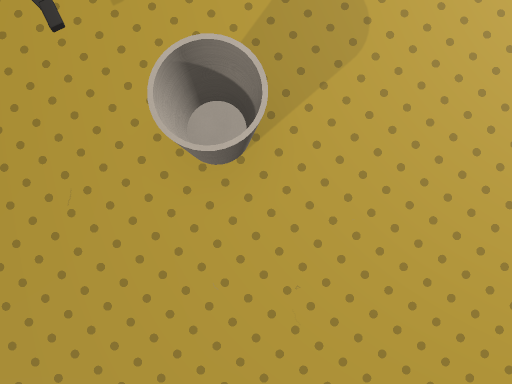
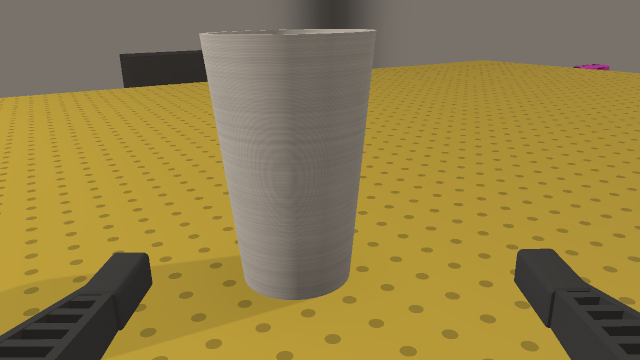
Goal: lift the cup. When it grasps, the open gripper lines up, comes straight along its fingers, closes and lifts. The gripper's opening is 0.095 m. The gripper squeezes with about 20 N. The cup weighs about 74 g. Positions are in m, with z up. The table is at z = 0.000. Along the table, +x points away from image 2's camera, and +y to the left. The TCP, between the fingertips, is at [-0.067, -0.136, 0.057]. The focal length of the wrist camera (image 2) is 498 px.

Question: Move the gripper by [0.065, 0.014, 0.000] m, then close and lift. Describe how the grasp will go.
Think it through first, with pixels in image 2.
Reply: Open fingertips: [170, 188] and [415, 185]
Their height above the table: 0.057 m
Way in: clear.
Between the pads: nothing. They close 0.006 m short of it.
Answer: The fingers miss it, and close on air.
